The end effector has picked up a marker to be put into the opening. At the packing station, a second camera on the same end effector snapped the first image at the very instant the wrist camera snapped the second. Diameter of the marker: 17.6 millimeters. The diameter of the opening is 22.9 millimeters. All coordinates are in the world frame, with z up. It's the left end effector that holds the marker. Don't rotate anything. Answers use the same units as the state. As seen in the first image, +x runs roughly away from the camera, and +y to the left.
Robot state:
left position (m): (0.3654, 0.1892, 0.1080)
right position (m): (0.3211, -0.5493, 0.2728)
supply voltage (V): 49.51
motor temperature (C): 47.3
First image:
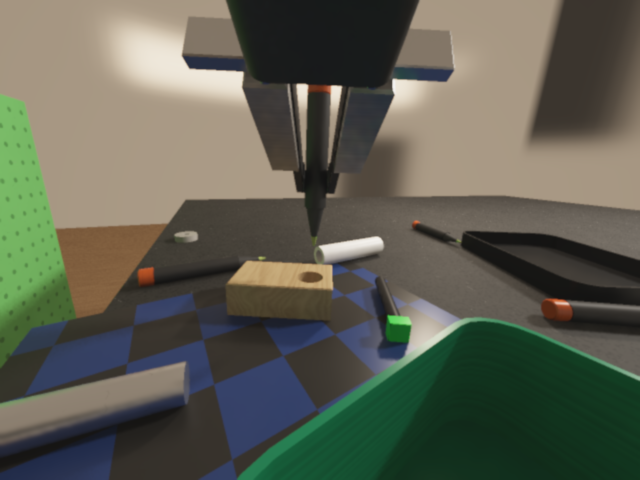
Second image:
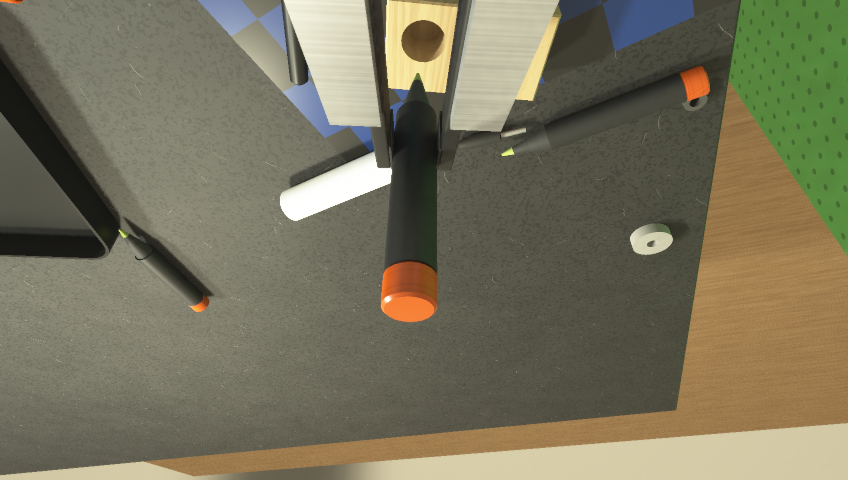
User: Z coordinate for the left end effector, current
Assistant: 0.1080
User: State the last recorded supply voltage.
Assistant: 49.51 V
